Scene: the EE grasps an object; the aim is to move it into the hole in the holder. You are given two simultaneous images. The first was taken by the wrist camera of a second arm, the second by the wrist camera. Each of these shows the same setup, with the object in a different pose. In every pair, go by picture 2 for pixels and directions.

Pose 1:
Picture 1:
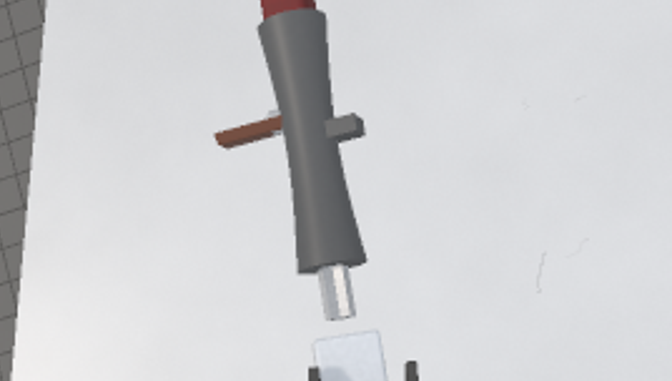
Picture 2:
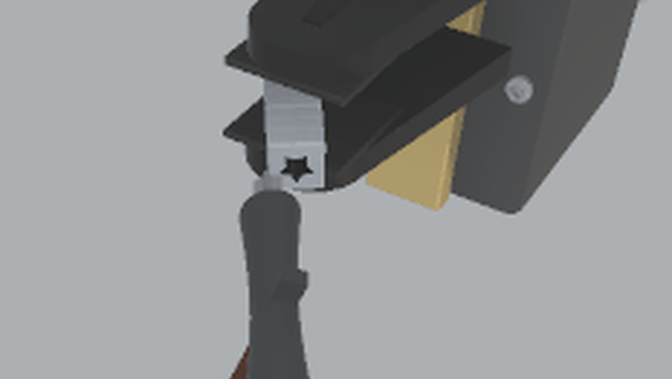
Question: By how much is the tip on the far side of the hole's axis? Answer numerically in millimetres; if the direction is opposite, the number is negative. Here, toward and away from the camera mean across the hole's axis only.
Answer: -0.3
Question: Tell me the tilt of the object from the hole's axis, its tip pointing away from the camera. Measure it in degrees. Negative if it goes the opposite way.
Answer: 0
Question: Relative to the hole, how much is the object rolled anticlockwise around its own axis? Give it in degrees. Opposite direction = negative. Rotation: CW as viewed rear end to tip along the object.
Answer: -23
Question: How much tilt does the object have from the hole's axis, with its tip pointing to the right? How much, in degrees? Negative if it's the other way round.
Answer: 0

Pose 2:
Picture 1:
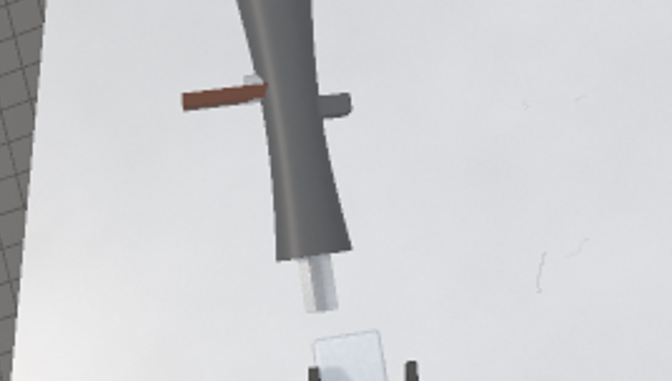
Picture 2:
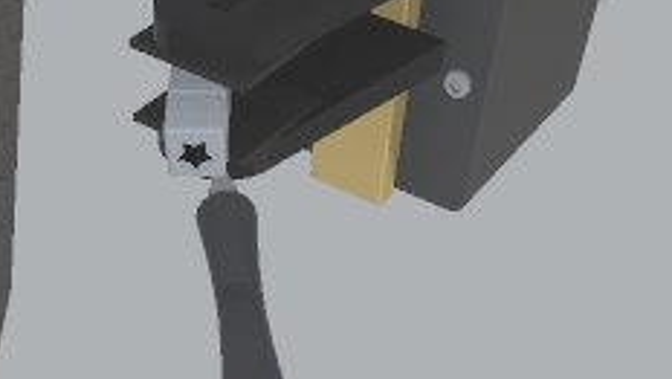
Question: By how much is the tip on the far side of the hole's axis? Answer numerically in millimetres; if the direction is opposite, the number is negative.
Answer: +1.8
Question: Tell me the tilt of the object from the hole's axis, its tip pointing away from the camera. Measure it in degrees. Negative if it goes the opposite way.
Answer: +1
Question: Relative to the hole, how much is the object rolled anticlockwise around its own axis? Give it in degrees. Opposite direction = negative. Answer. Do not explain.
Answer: +5
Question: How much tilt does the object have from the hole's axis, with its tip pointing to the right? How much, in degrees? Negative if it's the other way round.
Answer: -8

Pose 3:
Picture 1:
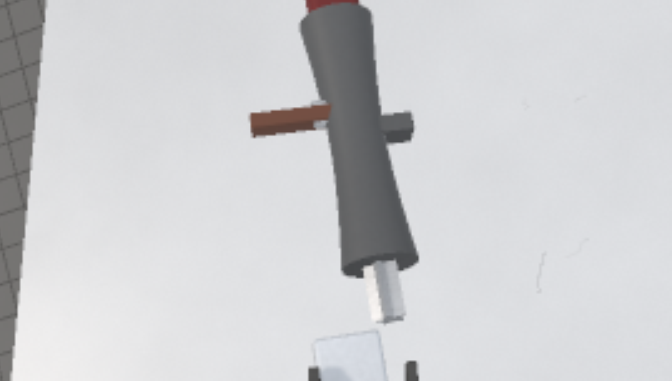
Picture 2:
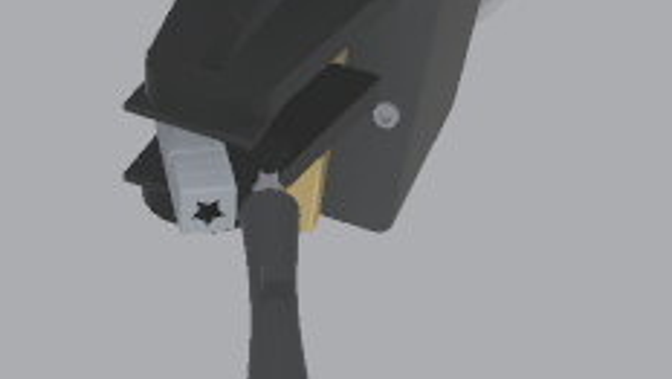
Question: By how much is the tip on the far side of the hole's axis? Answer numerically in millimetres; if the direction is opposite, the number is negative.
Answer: -3.1
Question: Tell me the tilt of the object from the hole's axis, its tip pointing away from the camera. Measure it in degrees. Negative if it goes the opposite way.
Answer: +3
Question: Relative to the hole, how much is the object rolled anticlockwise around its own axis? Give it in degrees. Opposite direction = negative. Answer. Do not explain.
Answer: +2
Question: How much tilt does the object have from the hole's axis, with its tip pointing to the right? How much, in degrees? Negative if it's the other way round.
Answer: +10

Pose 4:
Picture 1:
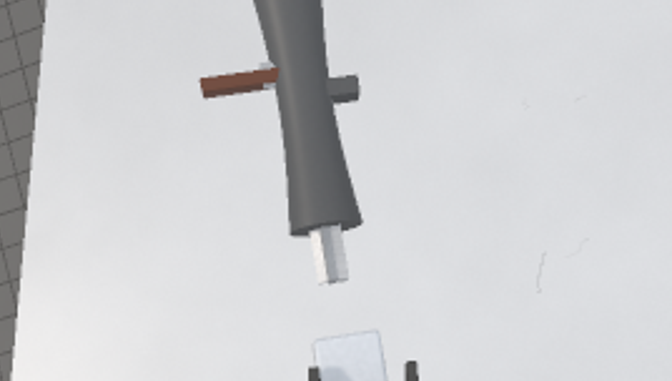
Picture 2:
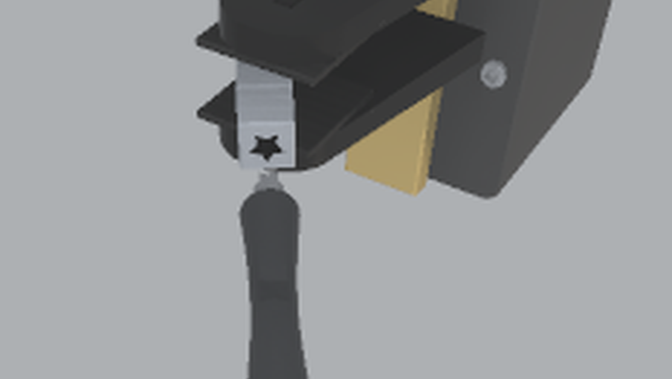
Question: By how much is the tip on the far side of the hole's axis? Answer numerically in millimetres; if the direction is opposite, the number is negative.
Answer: 0.0
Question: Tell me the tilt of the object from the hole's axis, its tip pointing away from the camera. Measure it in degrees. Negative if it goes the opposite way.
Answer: 0
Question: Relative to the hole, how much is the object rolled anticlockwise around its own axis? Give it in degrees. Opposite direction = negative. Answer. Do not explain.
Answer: 0
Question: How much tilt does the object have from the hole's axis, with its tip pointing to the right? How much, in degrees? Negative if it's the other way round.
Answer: 0

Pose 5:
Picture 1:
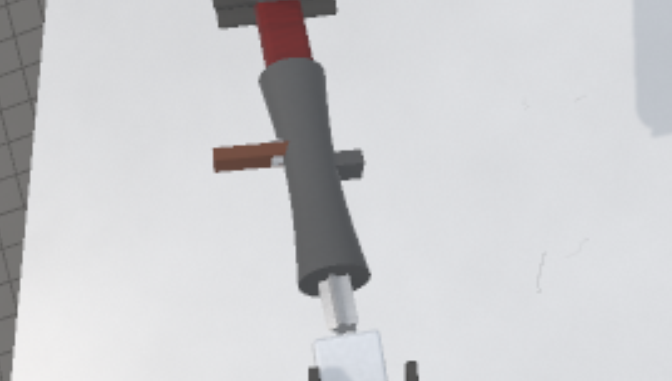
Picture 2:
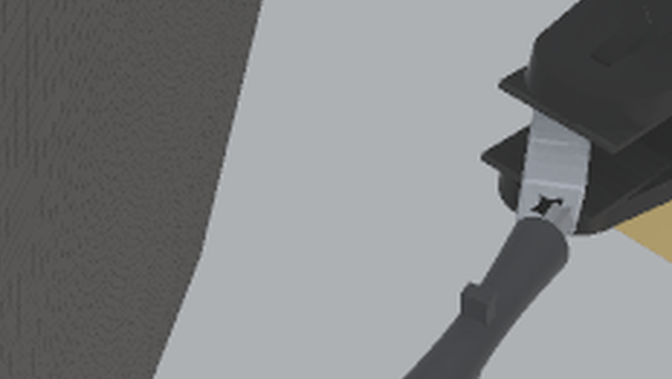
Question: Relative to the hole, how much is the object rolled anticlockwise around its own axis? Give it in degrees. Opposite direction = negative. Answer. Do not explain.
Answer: +6
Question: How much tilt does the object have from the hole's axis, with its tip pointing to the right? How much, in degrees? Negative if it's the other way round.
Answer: +20
